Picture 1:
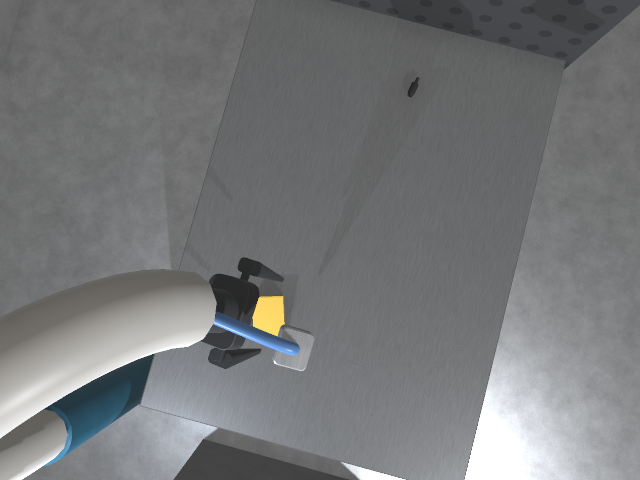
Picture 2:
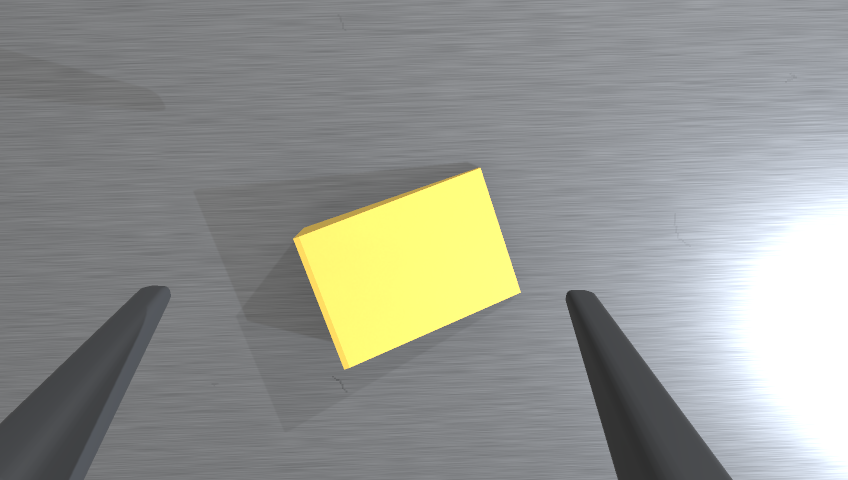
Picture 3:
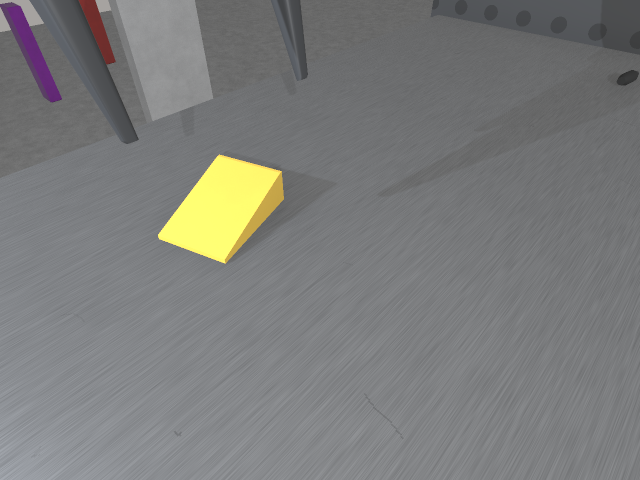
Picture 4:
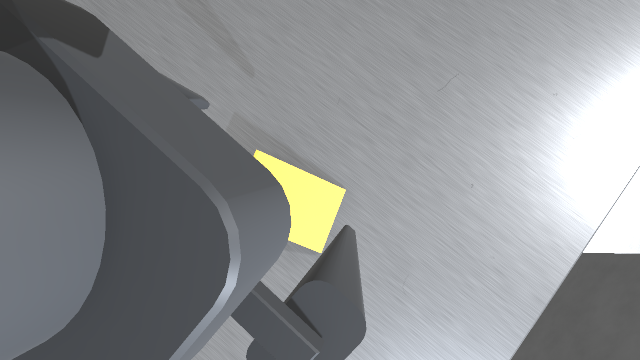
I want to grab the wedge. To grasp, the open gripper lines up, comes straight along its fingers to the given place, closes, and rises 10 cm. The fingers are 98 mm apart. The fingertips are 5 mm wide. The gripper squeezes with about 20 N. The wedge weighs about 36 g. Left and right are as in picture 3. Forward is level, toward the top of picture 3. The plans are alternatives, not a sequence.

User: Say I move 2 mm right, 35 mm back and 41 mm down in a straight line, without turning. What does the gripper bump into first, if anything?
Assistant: Nothing

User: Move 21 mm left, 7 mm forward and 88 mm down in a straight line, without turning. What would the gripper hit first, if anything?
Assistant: The table

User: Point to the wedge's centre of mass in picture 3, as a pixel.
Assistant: [230, 201]

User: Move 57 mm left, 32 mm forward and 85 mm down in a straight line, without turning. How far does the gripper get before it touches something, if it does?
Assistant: About 89 mm
